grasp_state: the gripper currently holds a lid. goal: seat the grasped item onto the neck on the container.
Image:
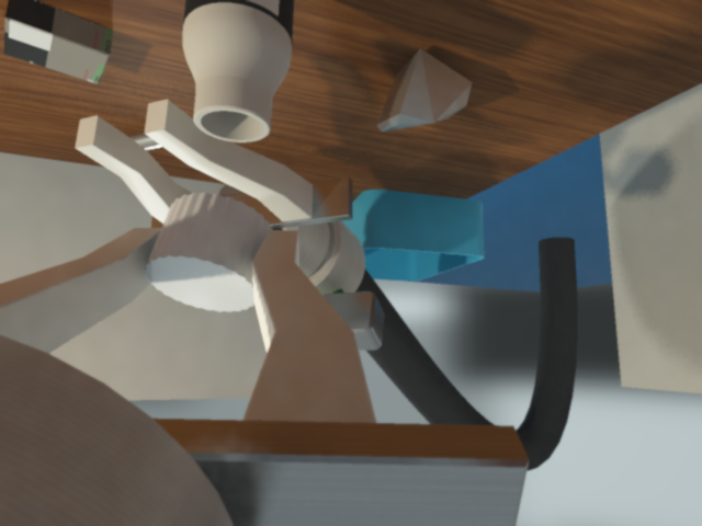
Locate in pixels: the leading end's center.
(222, 226)
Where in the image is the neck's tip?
(232, 126)
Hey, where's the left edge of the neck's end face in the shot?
(195, 120)
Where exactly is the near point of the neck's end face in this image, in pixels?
(234, 108)
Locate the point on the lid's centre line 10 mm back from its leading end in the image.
(212, 255)
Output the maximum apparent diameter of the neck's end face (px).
75
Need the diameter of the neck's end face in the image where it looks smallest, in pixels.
33
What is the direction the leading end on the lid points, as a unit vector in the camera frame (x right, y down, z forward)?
[0.12, -0.84, 0.53]
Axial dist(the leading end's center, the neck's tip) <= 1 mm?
no
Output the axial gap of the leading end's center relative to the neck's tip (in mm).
33.6
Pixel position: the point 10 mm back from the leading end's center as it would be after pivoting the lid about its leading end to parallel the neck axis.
(219, 260)
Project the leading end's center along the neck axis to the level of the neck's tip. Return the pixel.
(230, 118)
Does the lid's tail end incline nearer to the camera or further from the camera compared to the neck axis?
nearer
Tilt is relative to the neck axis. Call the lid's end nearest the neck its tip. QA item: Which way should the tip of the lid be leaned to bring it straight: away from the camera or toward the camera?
The tip should be leaned 18.8° toward the camera.
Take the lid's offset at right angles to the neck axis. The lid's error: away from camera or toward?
Toward the camera.
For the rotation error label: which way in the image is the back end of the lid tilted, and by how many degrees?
Left, 11.4°
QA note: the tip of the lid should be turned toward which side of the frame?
Left
